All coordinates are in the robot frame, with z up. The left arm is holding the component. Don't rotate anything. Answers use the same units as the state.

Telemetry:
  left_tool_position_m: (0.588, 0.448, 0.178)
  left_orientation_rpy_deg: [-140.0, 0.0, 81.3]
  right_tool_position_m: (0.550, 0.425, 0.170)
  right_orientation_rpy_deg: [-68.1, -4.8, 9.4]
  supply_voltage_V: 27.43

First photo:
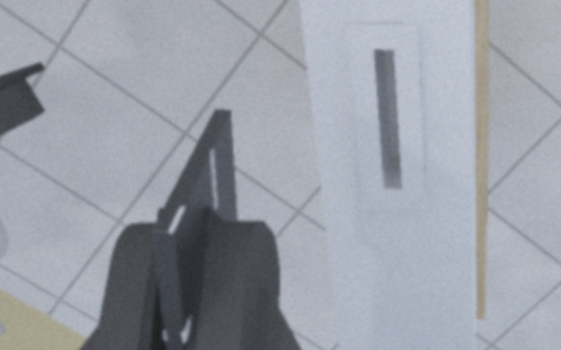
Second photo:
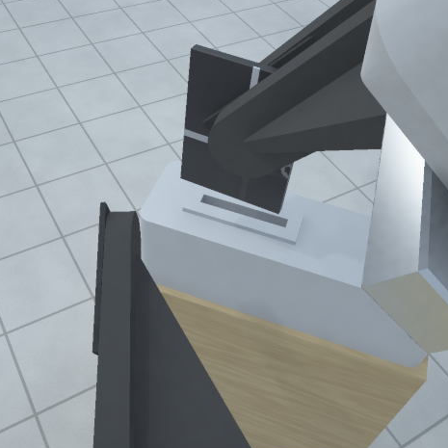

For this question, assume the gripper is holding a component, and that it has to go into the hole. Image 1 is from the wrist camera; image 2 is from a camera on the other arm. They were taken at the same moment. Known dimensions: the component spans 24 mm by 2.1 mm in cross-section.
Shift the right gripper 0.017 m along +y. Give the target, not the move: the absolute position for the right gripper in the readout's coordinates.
(0.550, 0.442, 0.170)
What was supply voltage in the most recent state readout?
27.43 V
